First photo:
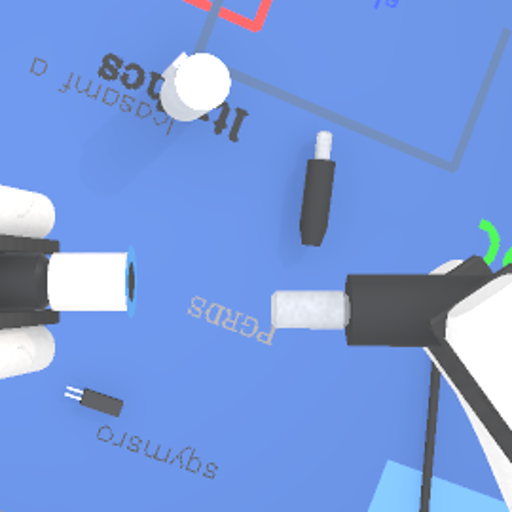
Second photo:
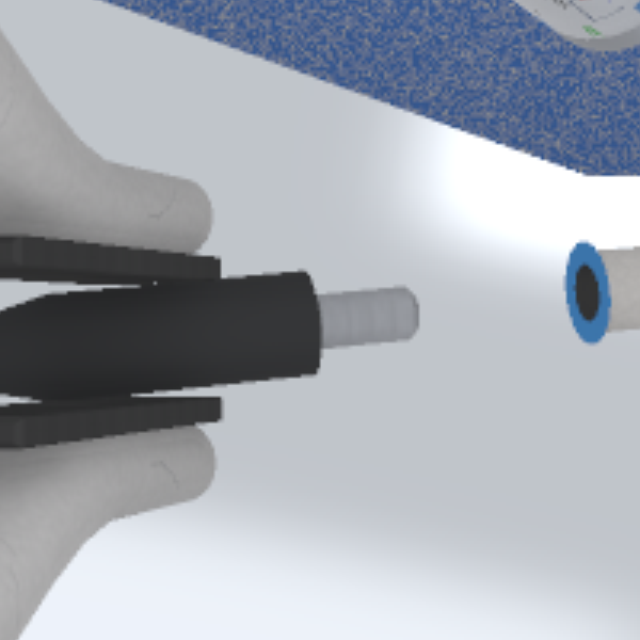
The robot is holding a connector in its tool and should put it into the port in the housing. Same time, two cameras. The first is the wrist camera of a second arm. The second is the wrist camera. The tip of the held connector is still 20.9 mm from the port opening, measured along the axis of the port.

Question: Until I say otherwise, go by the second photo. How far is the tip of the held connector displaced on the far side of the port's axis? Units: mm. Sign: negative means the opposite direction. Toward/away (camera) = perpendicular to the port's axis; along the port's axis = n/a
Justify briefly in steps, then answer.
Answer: The second photo: tip at [413, 312], port at [587, 292]
The first photo: tip at [271, 309], port at [131, 281]
Let g be the gap along the axis, d the offset away from the second photo's camera, and s the offset downward in the second photo
s ≈ 0.2 mm
In the second photo it looks 17.3 mm out along the axis: 0.91 g + 0.42 d = 17.3
In the first photo it looks 4.1 mm across the axis (down is positive): -0.99 d + 0.12 s = 4.1
Solving: g = 20.9 mm, d = -4.1 mm
=> -4.1

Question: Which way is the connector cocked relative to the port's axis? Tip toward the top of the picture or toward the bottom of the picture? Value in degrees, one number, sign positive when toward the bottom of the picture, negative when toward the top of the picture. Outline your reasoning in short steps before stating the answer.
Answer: Tip at [413, 312]
30 mm back along its center line: [116, 342]
If it were straight, that would be at [116, 342]
The difference has a component of 0.0 px toward the top of the picture
At about 10.39 px/mm, that's 0.0 / 10.39 = 0.0 mm
Its tail end leans asin(0.0 / 30) = 0° that way
=> 0
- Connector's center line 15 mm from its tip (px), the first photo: [376, 310]
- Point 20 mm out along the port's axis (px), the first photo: [264, 281]
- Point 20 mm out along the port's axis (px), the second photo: [410, 310]
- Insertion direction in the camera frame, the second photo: [0.97, -0.10, 0.23]
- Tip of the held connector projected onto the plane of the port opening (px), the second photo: [603, 293]
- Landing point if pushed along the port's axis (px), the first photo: [131, 308]
